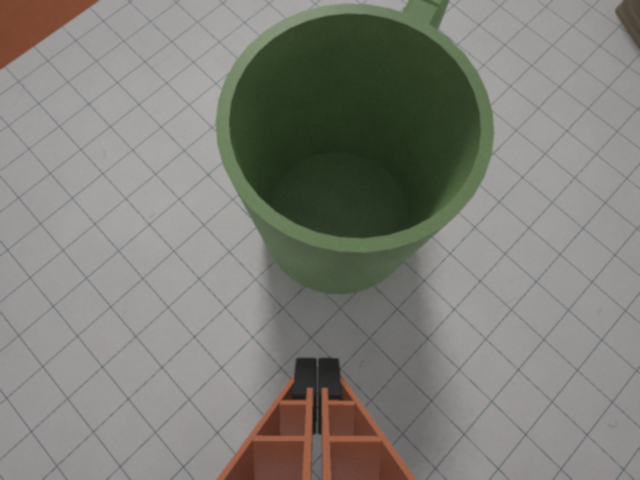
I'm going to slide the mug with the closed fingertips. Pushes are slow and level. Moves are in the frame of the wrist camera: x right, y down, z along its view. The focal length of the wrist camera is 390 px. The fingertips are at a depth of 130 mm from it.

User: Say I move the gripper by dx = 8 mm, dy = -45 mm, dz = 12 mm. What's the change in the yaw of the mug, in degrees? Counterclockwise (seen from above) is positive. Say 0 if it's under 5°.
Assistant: 0

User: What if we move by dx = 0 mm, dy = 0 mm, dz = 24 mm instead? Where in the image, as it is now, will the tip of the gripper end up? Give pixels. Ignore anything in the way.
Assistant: (317, 354)

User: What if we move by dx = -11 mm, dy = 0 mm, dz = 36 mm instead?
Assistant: (293, 346)

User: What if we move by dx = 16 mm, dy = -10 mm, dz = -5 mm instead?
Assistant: (367, 351)

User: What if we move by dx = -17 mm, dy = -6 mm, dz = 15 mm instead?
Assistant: (272, 346)

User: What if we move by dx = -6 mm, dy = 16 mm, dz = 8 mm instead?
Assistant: (299, 413)

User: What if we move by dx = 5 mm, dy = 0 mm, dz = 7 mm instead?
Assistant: (331, 368)
